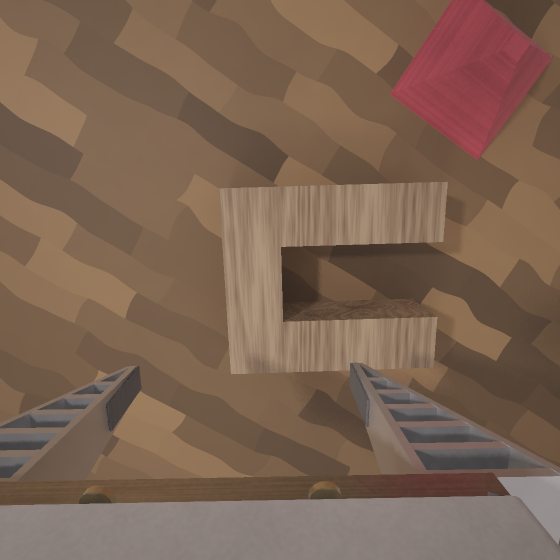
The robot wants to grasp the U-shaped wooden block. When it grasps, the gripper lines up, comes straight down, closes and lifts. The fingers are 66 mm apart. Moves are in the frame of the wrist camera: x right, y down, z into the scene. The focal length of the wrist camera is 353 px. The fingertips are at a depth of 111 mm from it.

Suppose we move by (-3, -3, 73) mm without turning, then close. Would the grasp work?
No

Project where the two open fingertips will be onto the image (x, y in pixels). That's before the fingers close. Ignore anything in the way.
(189, 333) and (316, 331)

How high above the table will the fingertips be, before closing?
10 mm
